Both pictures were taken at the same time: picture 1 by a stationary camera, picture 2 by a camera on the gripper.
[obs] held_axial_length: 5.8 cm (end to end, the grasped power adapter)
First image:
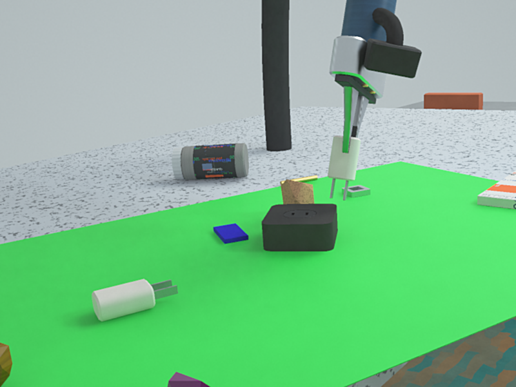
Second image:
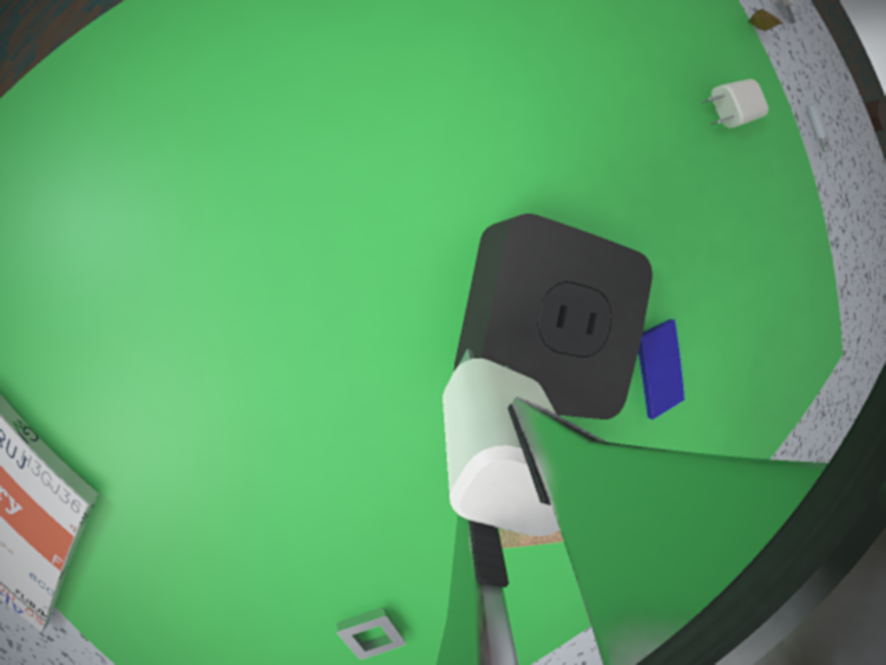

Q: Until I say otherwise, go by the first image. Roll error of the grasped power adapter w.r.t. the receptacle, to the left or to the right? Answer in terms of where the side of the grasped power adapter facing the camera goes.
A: Left

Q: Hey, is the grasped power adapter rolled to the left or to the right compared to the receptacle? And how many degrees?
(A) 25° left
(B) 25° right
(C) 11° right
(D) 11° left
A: D

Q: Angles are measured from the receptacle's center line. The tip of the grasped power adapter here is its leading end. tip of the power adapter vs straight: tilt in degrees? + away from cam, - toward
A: -13°

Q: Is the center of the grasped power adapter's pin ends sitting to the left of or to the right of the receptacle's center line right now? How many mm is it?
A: 35.4 mm right

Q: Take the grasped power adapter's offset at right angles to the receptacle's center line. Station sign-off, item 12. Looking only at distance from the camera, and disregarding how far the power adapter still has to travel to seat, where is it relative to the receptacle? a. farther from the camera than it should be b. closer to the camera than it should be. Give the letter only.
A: a

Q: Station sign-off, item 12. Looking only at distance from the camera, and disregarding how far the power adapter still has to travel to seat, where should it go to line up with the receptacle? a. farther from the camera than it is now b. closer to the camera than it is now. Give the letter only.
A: b

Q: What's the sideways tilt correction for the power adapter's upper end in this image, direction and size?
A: Left, 11°

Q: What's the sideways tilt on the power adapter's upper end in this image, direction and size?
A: Right, 11°
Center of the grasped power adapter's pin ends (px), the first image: (337, 199)
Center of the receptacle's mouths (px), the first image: (299, 213)
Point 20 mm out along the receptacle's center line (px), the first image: (298, 192)
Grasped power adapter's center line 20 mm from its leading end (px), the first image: (340, 178)
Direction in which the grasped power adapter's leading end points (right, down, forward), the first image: [-0.15, 0.99, 0.05]
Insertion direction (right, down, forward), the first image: [0.07, 0.97, 0.25]
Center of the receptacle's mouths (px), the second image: (577, 320)
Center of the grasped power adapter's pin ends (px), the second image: (484, 366)
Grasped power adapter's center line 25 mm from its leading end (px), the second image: (497, 408)
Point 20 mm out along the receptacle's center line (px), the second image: (612, 326)
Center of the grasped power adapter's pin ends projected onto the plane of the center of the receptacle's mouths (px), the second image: (475, 361)
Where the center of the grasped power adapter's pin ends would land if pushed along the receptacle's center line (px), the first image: (338, 207)
